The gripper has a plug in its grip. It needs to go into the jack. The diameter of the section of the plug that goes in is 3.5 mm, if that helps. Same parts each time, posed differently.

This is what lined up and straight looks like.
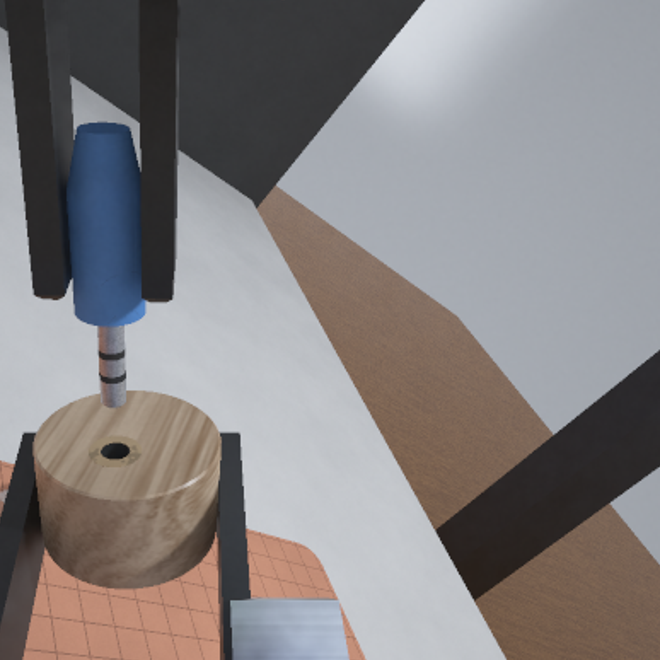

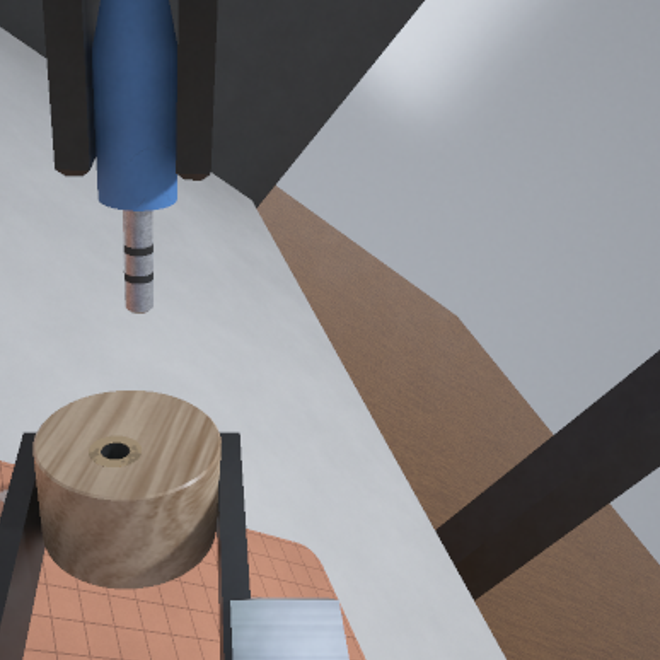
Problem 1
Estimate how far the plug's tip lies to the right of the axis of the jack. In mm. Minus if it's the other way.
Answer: 4
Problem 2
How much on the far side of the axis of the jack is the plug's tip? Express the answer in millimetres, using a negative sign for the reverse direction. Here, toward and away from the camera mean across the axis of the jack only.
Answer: -2
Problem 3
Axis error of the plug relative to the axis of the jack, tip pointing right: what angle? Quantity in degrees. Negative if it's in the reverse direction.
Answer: 0
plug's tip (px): (139, 309)
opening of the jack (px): (115, 451)
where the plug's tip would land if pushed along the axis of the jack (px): (141, 456)
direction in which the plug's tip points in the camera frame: [-0.03, 0.84, 0.54]

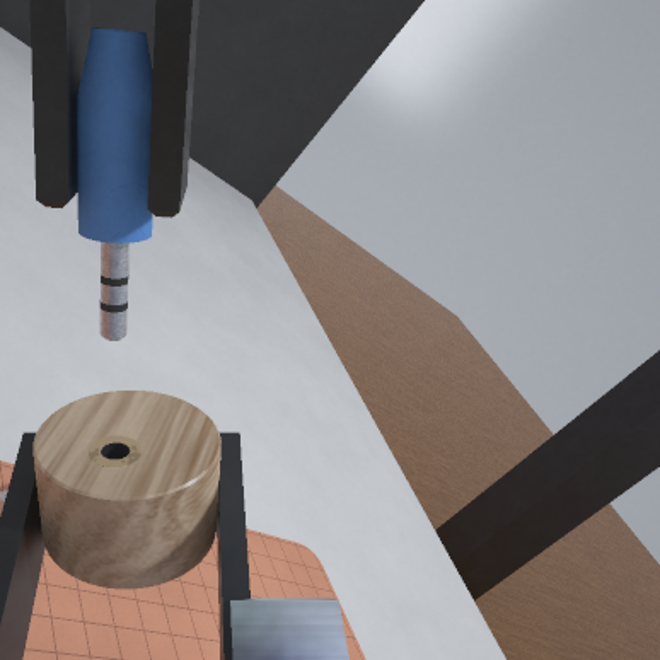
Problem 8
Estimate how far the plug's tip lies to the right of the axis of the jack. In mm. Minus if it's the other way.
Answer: 0
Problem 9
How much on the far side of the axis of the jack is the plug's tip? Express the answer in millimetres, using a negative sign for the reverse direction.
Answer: 2
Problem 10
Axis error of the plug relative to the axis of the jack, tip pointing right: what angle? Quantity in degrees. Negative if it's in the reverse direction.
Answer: -3
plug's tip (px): (113, 337)
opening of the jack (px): (115, 451)
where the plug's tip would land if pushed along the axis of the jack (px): (116, 444)
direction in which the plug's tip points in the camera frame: [-0.07, 0.88, 0.47]

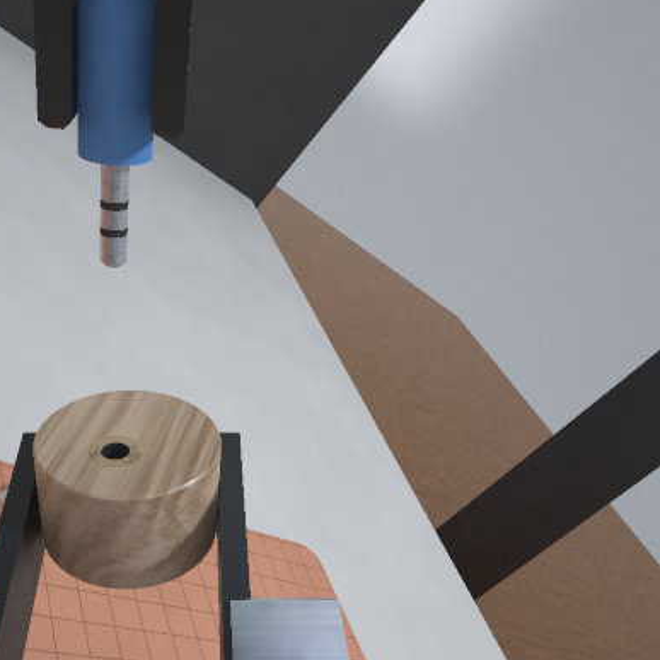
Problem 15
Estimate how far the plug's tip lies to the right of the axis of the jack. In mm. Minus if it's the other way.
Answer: 1
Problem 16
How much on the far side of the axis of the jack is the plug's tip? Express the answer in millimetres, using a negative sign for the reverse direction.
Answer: 7
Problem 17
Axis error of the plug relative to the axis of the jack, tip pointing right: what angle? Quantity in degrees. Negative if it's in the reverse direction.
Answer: -3
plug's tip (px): (113, 264)
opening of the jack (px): (115, 451)
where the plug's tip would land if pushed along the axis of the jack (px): (118, 424)
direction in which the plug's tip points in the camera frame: [-0.08, 0.84, 0.53]

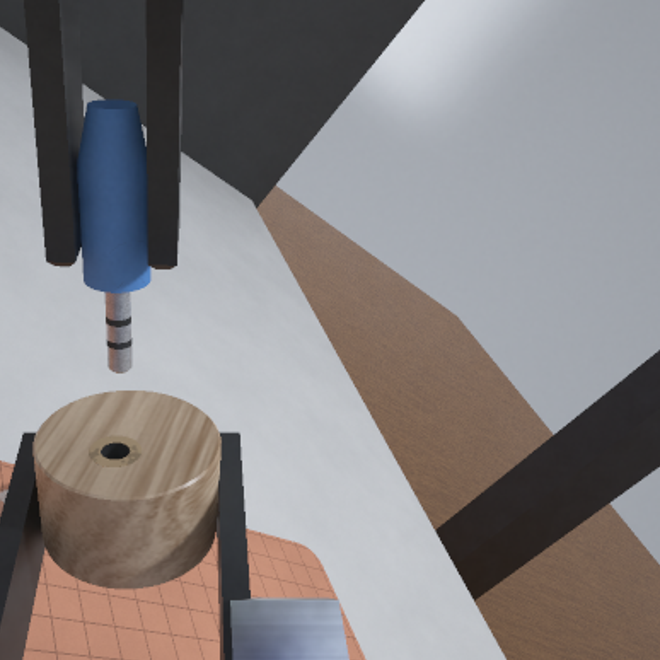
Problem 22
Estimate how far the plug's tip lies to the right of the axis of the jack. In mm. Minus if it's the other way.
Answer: 1
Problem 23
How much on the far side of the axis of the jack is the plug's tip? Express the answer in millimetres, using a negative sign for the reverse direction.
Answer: 7
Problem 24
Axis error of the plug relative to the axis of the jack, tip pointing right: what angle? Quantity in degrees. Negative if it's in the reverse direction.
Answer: 0
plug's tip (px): (120, 369)
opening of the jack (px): (115, 451)
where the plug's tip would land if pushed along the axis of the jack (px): (121, 422)
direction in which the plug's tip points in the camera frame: [-0.03, 0.84, 0.54]

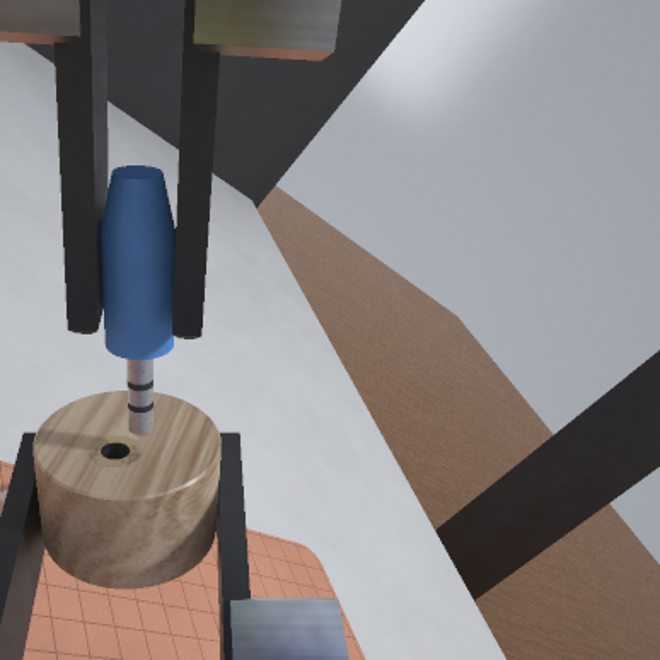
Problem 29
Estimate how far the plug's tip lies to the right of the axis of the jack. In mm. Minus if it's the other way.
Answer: 4
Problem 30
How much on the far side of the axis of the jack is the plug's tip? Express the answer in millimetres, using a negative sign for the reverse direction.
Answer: 0
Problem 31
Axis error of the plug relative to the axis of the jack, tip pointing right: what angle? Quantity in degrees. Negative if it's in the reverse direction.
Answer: 0
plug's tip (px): (140, 431)
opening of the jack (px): (115, 451)
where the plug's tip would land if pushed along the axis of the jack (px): (141, 449)
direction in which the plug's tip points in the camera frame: [-0.03, 0.84, 0.54]

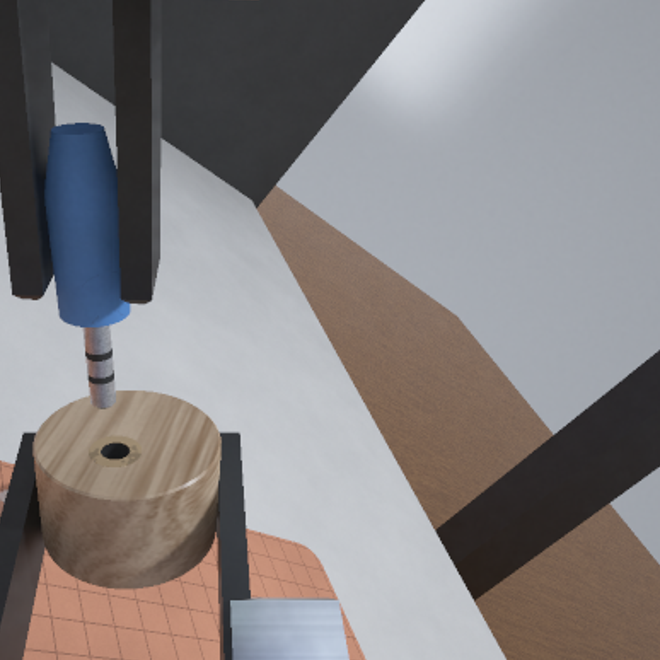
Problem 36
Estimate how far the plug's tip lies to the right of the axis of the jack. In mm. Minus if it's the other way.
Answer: -1
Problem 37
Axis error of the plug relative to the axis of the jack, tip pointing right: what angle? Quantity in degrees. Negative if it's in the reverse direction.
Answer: 2
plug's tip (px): (103, 404)
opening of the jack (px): (115, 451)
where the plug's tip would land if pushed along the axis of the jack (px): (105, 451)
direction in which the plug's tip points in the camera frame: [0.01, 0.84, 0.54]

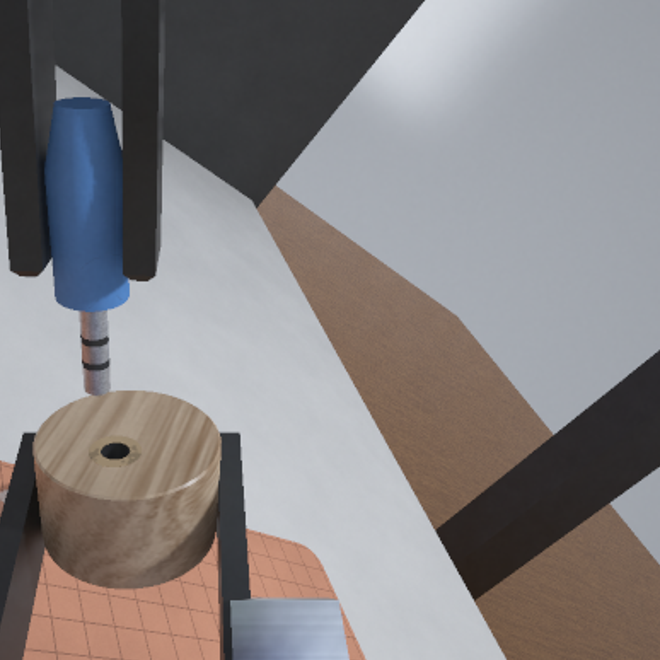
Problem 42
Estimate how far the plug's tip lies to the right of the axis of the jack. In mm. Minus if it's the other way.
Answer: -2
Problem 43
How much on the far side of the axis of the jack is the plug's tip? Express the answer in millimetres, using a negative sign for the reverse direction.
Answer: -1
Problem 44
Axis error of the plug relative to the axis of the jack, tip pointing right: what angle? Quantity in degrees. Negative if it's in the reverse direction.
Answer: 0
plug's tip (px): (97, 391)
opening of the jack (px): (115, 451)
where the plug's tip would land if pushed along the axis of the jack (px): (100, 457)
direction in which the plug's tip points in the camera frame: [-0.03, 0.83, 0.55]
